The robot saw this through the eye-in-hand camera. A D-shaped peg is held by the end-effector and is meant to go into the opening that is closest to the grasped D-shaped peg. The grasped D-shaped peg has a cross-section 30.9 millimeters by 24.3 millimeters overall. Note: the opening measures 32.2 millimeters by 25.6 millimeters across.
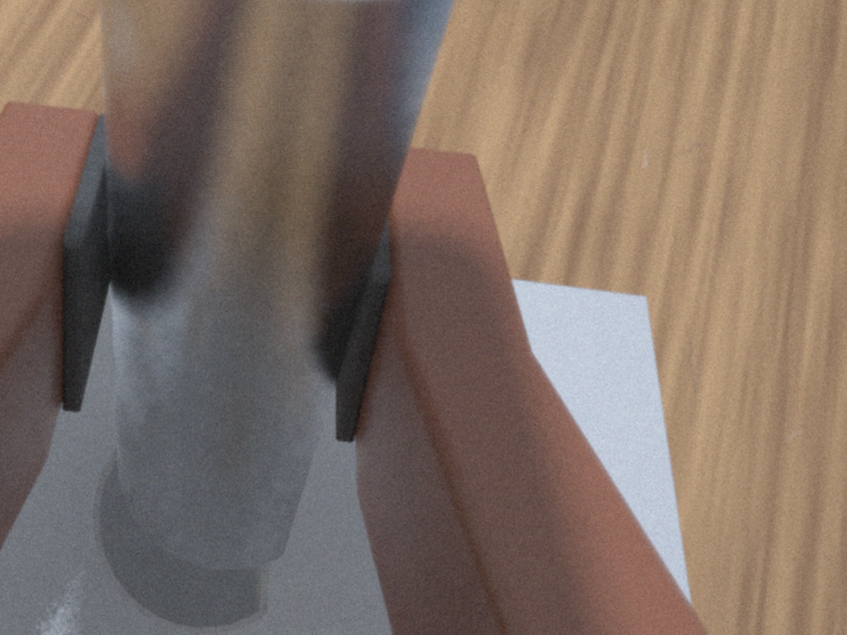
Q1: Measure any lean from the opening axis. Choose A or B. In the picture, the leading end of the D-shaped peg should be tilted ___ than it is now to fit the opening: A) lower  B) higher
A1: B

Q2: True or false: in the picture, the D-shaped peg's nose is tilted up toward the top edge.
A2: False

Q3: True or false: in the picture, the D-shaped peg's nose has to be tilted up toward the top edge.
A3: True

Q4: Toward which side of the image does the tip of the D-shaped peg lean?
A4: Right

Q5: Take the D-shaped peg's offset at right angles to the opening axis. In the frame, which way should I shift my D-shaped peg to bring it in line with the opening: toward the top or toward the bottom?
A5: bottom

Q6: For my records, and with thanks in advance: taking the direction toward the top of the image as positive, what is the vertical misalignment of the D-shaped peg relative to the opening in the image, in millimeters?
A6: +3.3 mm

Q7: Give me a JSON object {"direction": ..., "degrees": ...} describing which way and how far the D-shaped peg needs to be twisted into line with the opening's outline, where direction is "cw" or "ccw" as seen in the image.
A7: {"direction": "ccw", "degrees": 3}
